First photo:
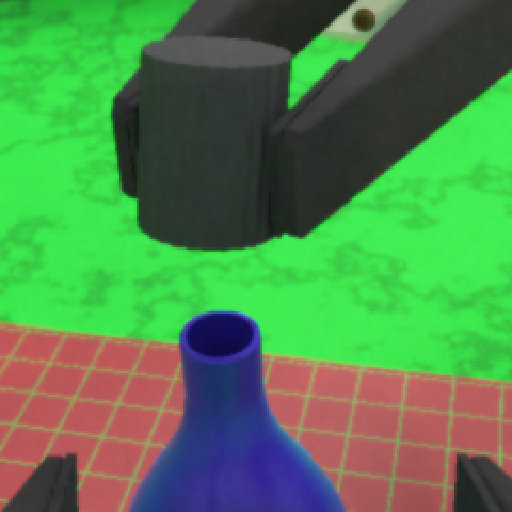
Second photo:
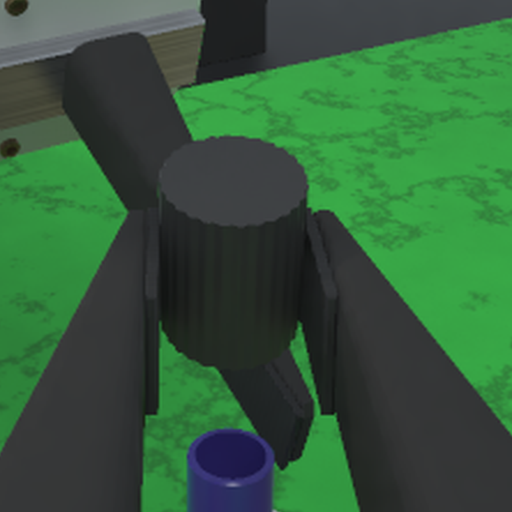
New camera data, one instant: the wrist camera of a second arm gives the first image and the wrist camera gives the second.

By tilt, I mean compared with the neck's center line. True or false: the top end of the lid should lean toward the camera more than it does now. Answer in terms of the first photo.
True
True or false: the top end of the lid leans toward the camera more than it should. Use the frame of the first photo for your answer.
False
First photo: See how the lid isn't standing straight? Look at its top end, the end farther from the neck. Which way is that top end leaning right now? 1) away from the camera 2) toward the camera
1
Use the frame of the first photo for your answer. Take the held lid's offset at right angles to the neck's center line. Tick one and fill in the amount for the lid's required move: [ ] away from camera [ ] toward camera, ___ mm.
Away from camera, 1.4 mm
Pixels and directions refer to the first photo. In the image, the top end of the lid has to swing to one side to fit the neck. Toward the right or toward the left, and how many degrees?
Toward the left, 7.0°
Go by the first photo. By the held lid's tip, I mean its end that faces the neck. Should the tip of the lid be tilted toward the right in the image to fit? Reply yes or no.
yes
